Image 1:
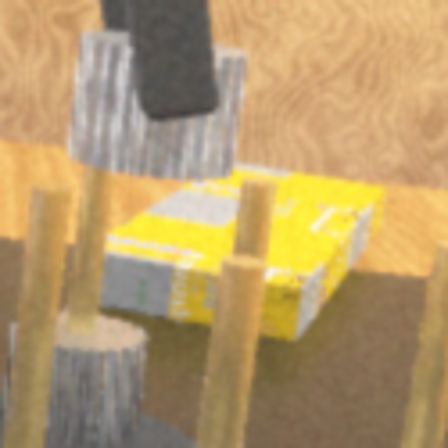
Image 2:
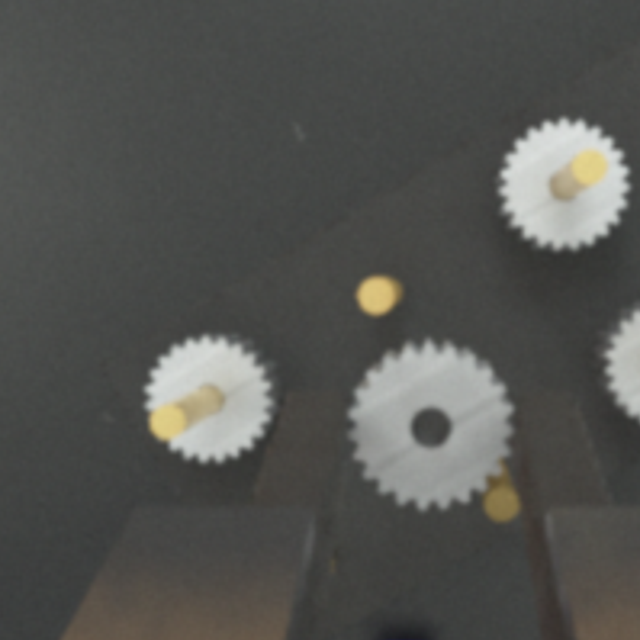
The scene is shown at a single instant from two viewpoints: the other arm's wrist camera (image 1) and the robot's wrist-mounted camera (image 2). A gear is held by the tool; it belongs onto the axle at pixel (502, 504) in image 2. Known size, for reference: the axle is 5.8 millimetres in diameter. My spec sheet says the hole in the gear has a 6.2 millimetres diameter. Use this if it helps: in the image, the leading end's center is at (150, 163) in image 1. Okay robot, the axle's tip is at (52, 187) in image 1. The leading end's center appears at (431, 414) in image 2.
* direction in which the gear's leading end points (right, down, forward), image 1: [-0.13, 0.96, 0.24]
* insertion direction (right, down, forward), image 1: [-0.13, 0.96, 0.24]
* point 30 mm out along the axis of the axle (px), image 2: (514, 543)
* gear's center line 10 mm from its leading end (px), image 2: (431, 421)
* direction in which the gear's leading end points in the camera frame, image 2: [0.00, -0.11, 0.99]
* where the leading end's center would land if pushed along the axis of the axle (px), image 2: (431, 412)
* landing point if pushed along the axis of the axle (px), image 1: (147, 180)

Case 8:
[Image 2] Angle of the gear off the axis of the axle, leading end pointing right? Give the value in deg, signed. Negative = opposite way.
0

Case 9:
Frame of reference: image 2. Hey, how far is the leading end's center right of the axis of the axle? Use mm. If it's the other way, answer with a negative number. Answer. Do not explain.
-12

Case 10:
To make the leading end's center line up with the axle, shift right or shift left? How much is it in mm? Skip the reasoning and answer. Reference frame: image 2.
12 mm right

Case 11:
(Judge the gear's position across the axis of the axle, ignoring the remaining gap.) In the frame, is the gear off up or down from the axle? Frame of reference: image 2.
up

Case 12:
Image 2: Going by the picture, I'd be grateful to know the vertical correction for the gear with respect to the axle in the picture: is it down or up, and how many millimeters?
Down, 16 mm
